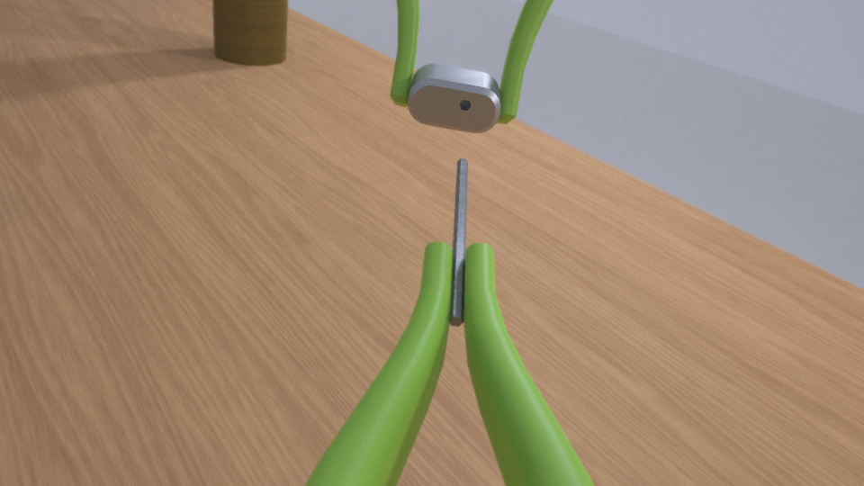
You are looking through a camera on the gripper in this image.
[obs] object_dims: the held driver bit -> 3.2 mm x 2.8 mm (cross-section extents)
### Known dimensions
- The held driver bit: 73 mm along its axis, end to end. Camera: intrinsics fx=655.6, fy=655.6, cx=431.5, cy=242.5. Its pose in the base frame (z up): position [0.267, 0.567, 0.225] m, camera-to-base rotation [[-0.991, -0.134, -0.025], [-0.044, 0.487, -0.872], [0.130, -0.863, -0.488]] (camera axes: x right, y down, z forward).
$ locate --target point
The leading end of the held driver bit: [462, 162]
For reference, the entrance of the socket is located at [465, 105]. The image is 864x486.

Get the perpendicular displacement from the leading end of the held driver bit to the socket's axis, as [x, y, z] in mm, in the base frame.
[0.6, 0.5, 6.7]
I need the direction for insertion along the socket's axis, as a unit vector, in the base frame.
[0.00, -1.00, 0.08]
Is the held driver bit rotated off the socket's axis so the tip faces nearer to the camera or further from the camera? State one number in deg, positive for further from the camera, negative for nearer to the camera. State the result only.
0.0
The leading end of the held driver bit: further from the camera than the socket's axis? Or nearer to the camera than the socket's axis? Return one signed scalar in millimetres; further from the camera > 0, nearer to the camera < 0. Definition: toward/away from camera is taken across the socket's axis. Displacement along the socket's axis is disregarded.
6.7
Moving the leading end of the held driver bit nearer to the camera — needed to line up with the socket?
Yes
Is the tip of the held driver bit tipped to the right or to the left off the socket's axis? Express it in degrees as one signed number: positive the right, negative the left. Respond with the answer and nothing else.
0.2
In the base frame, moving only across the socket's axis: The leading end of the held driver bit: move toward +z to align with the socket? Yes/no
Yes
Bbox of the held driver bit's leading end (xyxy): [457, 157, 467, 166]
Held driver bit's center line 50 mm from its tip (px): [458, 258]
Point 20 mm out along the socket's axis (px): [464, 130]
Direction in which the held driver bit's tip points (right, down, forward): [0.06, -0.56, 0.83]
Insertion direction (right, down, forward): [0.05, -0.56, 0.83]
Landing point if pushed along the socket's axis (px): [464, 124]
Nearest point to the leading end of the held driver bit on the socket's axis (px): [464, 141]
